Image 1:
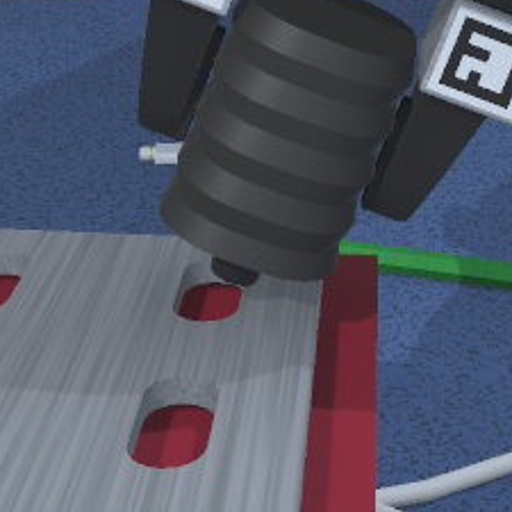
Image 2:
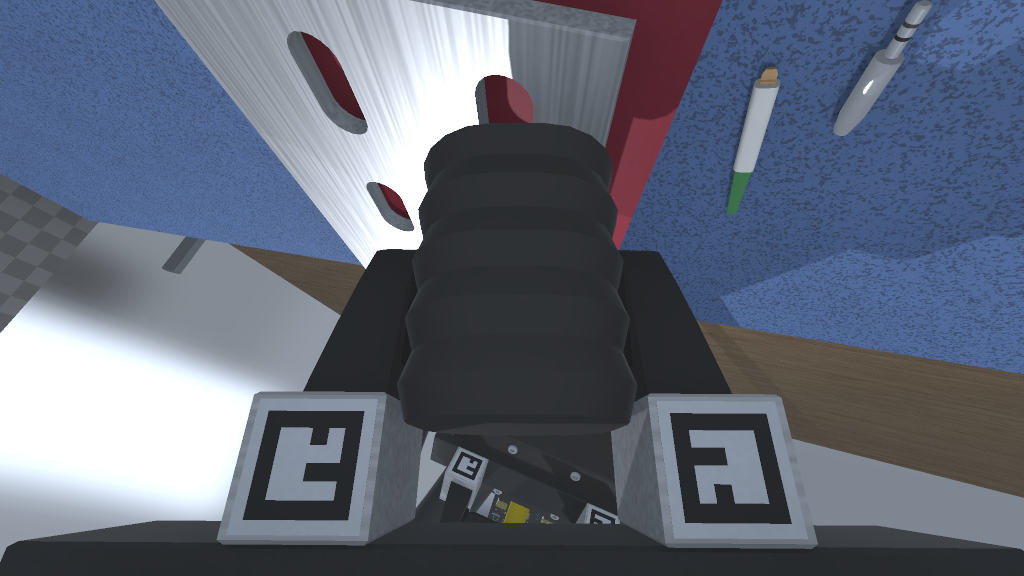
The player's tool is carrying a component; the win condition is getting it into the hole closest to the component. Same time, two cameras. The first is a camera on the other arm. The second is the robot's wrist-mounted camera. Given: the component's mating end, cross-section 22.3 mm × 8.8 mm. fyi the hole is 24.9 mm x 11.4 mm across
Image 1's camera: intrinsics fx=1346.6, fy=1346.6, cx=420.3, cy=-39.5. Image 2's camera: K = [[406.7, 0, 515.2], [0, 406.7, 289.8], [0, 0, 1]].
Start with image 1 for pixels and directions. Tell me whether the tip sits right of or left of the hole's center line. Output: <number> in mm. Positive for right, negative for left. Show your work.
Tip at (238, 256), hole at (210, 288)
Gap along the axis ≈ 6.8 mm
Pushed straight in, it lands at (237, 292)
Its miss has a component of 26.8 px right
Scale that way ≈ 5.66 px/mm
Offset = 26.8 / 5.66 = 4.7 mm
So: +4.7
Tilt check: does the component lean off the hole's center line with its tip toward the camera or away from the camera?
away
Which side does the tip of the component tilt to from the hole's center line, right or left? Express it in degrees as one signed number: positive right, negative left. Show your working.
Tip at (238, 256)
30 mm back along its center line: (298, 106)
If it were straight, that would be at (243, 95)
The difference has a component of 54.8 px right
At about 5.82 px/mm, that's 54.8 / 5.82 = 9.4 mm
Its back end leans asin(9.4 / 30) = 18° that way, so its tip points left
So: -18
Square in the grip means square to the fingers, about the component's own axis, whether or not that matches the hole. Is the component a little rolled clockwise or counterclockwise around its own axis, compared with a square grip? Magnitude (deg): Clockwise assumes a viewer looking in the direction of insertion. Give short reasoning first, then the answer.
Across its tip, its midline runs from (216, 248) to (260, 264)
Square in the fingers, that would run from (216, 248) to (260, 264)
So it's rolled about 0°
So: 0 degrees
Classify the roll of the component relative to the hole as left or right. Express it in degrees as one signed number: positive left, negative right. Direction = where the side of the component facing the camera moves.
+1
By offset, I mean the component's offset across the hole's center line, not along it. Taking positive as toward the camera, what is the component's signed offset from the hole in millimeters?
+1.6 mm
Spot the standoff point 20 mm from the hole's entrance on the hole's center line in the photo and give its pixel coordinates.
(213, 183)
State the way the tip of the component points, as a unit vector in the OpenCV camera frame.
[-0.37, 0.91, 0.20]
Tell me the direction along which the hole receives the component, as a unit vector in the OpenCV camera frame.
[-0.06, 0.98, 0.21]
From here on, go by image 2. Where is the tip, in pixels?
(518, 166)
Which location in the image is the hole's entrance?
(505, 131)
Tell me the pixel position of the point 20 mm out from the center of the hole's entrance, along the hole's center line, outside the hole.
(468, 211)
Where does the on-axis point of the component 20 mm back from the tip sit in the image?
(517, 258)
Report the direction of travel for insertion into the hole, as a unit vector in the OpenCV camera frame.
[0.32, -0.87, 0.38]
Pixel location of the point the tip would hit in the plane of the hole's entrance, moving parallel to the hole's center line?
(529, 141)
